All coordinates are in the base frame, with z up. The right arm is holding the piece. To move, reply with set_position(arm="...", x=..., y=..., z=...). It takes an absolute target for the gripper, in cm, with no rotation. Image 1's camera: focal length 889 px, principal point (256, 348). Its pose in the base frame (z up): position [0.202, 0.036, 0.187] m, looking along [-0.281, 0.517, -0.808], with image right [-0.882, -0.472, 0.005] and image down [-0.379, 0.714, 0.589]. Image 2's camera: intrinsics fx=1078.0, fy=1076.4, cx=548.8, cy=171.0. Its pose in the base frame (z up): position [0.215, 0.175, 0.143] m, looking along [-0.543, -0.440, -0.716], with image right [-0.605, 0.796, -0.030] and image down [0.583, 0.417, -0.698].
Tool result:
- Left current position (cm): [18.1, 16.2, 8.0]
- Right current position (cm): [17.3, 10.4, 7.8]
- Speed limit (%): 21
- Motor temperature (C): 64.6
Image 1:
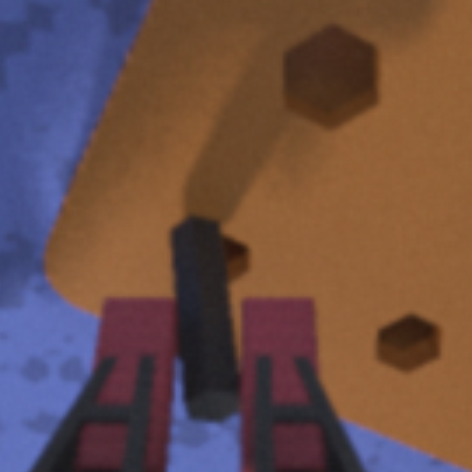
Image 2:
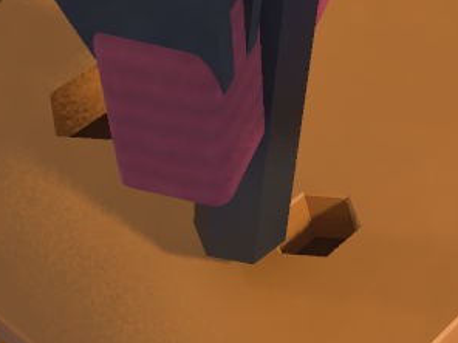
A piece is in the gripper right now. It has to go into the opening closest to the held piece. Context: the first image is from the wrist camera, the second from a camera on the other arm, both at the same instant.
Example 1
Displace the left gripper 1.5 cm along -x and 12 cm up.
set_position(arm="left", x=16.6, y=16.2, z=20.0)
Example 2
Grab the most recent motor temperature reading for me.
64.6 C
